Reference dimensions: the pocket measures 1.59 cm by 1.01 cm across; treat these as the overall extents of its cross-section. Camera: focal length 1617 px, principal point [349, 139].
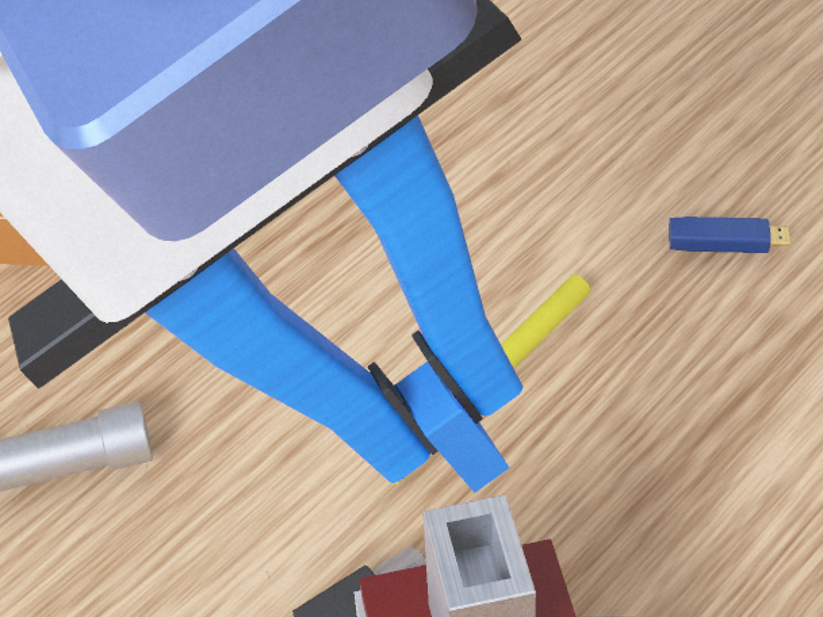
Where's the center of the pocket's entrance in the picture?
[478, 550]
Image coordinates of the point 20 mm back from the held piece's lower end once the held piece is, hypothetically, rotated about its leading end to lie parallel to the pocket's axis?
[475, 395]
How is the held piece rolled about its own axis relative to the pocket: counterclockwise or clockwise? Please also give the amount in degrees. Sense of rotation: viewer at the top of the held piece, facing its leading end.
Counterclockwise, 14°
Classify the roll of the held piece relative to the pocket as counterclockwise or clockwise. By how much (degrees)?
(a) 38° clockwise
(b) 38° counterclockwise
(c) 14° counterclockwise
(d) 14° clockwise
c
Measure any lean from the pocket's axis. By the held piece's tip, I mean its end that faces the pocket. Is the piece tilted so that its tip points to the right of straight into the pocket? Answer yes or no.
yes
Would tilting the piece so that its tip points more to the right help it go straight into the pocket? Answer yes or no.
no
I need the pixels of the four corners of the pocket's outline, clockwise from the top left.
[446, 522], [491, 513], [511, 578], [463, 588]
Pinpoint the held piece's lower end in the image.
[476, 455]
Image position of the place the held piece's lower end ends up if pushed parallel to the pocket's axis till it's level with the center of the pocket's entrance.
[478, 550]
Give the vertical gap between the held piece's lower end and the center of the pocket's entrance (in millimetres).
35.5 mm
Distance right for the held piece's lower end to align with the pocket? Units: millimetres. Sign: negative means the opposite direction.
0.0
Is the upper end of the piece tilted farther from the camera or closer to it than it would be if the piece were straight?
closer
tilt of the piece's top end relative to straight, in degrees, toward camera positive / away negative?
+5°
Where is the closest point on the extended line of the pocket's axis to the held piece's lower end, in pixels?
[476, 455]
